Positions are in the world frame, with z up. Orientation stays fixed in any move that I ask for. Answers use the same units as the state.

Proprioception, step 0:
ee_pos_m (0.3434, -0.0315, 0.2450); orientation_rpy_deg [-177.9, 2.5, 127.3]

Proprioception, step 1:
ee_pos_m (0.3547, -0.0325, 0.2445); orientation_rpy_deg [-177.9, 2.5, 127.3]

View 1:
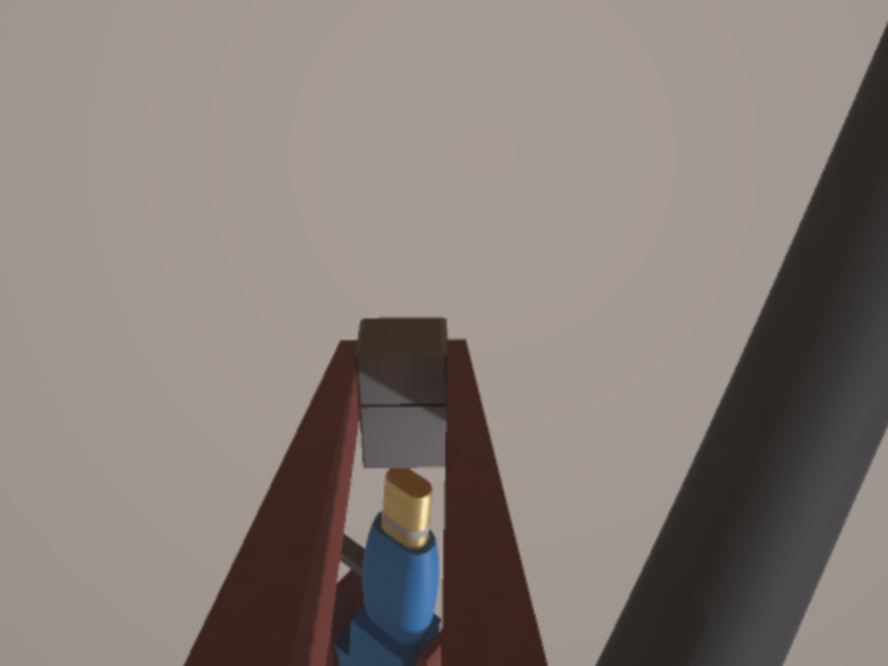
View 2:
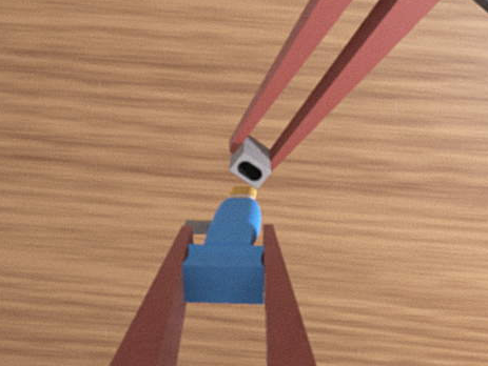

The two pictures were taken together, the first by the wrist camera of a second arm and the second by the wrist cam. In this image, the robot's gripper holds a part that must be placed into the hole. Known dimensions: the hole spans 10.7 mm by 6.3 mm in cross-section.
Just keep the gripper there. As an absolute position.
(0.3547, -0.0325, 0.2445)
